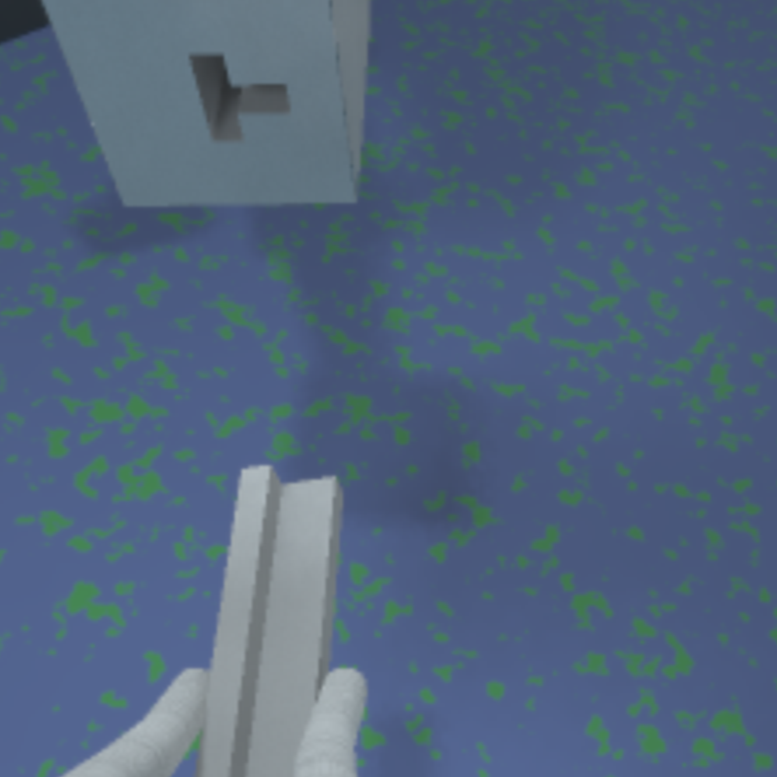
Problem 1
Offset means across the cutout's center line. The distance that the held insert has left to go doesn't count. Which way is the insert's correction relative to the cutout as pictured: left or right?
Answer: Left
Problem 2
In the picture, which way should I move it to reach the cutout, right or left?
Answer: left
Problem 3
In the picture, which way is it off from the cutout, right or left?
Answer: right
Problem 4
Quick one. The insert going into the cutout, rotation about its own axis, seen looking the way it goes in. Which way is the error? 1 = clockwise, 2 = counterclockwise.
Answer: 2
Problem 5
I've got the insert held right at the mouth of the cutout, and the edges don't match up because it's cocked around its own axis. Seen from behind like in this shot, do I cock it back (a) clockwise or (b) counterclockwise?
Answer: a
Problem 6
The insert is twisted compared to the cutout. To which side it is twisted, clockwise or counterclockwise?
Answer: Counterclockwise
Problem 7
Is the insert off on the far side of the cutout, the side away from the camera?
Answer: Yes
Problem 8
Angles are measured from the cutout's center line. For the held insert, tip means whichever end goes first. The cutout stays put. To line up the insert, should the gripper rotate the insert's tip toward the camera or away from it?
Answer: Rotate the tip 5° toward the camera.
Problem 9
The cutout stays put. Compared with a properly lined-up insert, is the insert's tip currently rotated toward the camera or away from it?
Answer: The tip is rotated 5° away from the camera.
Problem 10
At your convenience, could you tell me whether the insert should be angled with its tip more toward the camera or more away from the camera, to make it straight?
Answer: Toward
